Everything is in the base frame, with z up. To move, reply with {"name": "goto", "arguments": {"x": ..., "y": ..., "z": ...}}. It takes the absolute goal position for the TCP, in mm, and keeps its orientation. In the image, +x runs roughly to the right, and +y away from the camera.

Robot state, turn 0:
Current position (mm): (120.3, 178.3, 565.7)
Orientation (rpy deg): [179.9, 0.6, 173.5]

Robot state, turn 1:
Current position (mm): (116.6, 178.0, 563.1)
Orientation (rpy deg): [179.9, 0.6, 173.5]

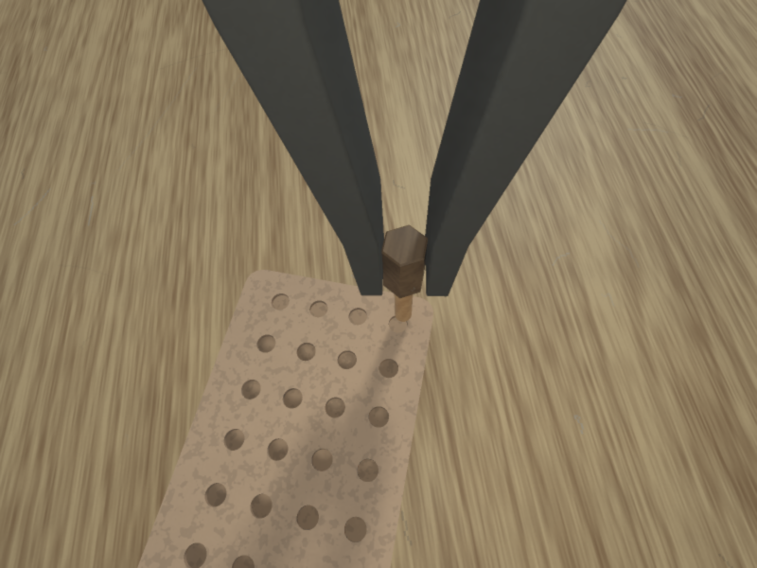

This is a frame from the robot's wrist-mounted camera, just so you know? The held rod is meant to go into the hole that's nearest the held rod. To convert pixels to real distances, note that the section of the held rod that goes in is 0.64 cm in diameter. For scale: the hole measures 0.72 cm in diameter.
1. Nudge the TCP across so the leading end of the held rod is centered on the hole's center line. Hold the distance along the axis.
{"name": "goto", "arguments": {"x": 114.3, "y": 175.1, "z": 563.1}}
